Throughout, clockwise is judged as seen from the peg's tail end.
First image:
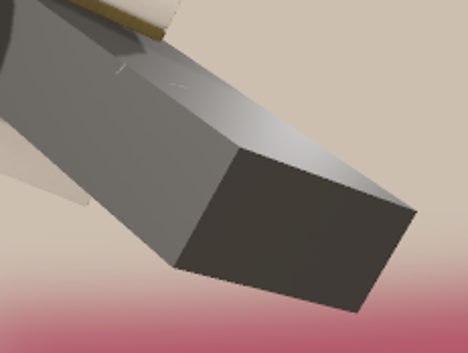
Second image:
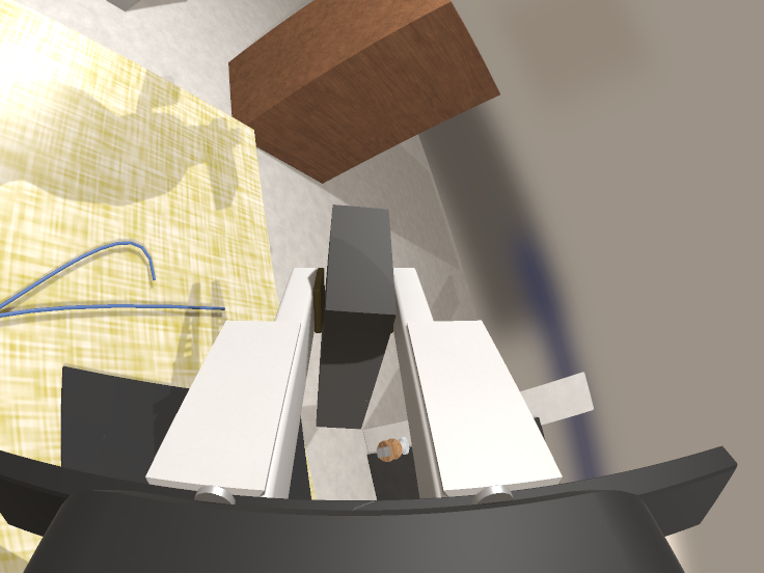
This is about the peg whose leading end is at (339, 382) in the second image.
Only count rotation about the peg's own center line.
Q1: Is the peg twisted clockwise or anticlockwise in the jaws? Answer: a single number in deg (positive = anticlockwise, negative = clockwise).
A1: -0.5
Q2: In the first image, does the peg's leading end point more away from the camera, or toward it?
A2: Toward
